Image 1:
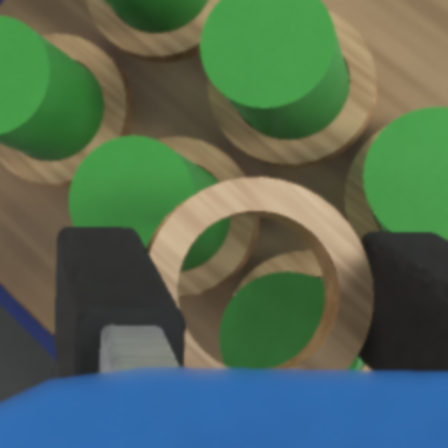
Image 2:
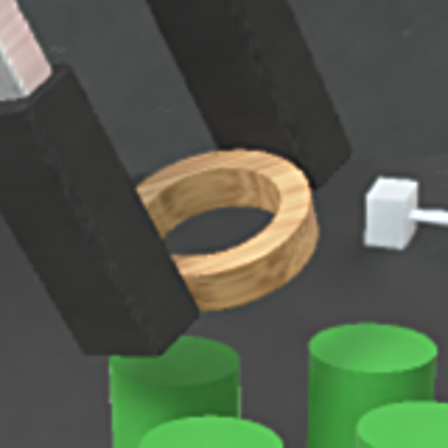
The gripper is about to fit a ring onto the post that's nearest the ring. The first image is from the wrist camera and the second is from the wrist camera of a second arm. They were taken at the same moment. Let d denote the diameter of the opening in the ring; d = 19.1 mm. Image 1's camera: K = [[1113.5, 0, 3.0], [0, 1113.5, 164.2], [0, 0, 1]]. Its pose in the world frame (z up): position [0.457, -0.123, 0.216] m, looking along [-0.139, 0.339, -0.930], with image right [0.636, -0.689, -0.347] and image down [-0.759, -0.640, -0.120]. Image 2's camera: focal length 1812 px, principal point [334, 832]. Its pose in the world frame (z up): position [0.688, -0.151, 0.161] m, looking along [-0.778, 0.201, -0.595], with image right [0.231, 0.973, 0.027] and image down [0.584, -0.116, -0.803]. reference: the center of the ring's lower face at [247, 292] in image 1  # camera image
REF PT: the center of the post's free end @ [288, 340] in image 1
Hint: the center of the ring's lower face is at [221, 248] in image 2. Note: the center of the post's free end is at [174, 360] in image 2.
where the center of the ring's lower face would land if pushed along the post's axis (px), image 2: [222, 364]
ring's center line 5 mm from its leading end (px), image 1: [256, 291]
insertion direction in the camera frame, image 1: [0.35, 0.12, 0.93]
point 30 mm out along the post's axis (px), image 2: [169, 143]
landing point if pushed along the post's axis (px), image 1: [264, 294]
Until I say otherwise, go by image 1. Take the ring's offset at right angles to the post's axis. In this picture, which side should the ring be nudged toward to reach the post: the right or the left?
It should be nudged toward the right.
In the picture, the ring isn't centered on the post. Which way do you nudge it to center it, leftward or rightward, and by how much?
Rightward, 3 mm
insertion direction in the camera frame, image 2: [-0.03, 0.80, 0.60]
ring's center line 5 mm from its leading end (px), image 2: [212, 217]
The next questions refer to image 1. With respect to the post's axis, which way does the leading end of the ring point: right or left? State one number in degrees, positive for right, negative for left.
-21
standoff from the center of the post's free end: 16 mm
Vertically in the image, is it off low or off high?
High
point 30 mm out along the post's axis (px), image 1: [258, 347]
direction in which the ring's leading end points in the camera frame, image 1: [-0.01, 0.13, 0.99]
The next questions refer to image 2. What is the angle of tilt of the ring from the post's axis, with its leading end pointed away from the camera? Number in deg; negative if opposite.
17
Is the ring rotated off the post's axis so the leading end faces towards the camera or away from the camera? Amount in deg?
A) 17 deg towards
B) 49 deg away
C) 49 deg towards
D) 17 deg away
D
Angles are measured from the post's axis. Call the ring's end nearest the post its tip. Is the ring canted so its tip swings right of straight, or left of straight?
Right
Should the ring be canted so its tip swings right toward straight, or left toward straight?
Left
